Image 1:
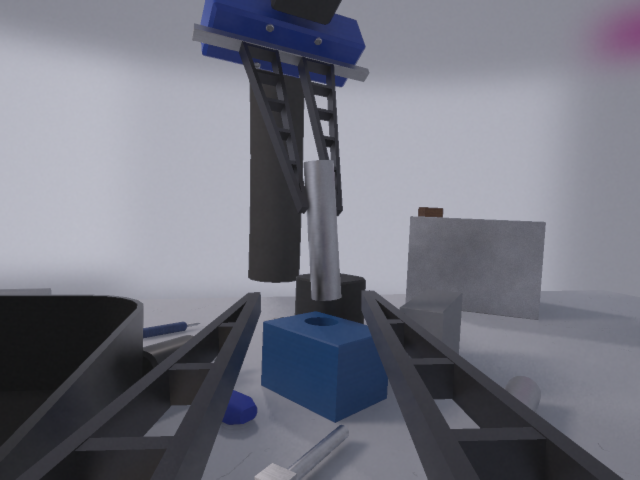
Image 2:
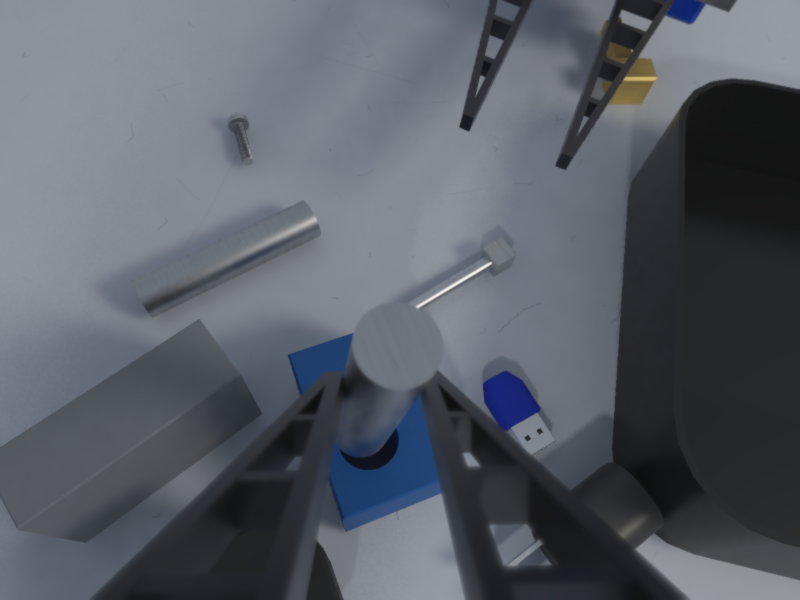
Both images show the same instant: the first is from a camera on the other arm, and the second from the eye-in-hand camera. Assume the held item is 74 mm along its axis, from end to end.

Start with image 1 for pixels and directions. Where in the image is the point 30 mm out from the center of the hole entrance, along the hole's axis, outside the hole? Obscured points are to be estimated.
(323, 266)
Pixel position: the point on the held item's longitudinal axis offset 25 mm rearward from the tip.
(323, 252)
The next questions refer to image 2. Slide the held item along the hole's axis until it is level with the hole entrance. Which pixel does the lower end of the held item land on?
(360, 439)
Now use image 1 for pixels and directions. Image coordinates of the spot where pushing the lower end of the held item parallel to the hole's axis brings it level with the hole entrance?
(325, 321)
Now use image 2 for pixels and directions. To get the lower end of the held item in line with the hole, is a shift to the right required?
yes
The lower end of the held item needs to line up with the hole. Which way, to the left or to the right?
right
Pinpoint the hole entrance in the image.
(368, 439)
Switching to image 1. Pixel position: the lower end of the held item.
(326, 297)
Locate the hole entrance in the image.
(321, 321)
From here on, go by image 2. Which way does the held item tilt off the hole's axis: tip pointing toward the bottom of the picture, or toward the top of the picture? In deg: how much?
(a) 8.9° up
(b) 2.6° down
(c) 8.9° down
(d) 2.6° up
d
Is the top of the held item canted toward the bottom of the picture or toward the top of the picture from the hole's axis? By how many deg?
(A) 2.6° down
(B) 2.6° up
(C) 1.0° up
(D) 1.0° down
A
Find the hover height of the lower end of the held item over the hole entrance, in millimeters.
13.0
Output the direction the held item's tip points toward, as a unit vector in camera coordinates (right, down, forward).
[-0.14, 0.40, 0.91]
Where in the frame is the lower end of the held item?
(360, 428)
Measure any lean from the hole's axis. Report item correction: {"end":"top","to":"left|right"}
{"end":"top","to":"left"}
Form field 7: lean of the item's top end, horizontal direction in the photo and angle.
Right, 5.2°
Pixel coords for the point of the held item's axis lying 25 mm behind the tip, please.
(369, 408)
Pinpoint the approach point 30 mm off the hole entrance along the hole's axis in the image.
(369, 412)
